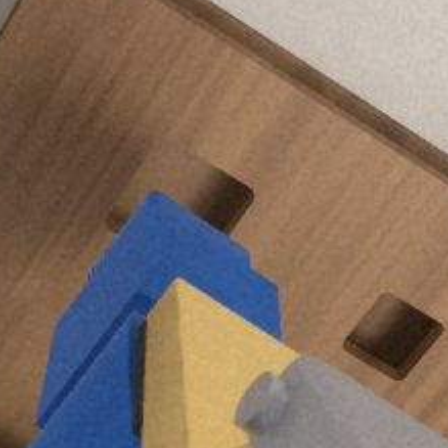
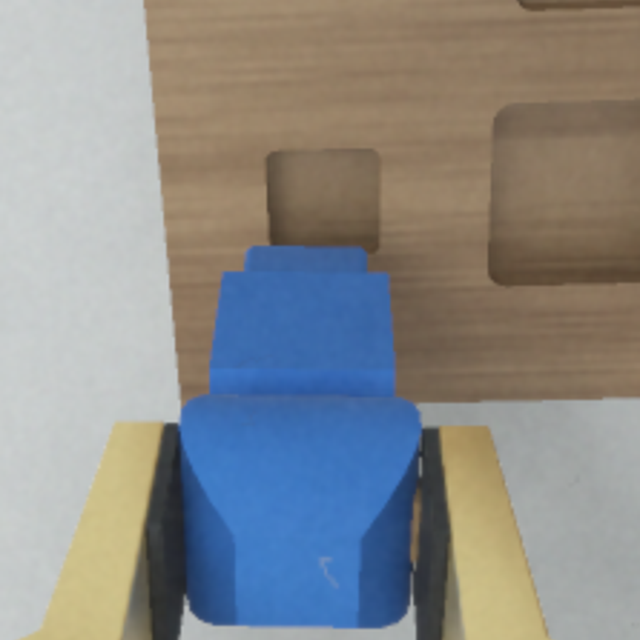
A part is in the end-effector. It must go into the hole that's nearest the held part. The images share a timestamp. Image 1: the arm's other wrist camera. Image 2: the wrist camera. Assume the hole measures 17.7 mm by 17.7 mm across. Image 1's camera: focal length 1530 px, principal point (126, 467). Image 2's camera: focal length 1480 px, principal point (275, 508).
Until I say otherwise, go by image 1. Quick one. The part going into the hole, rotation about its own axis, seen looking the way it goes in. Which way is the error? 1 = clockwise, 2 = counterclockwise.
1
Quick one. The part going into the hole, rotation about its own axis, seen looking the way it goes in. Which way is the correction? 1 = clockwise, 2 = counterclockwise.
2
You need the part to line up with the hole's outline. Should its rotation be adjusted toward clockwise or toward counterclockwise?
It should be adjusted toward counterclockwise.
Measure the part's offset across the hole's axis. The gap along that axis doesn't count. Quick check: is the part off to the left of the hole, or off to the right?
It's off to the left.
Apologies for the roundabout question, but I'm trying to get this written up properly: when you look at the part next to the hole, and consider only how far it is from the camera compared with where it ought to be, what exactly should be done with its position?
Move it farther from the camera
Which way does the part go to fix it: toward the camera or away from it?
Away from the camera, 3.7 mm.
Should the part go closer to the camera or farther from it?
Farther
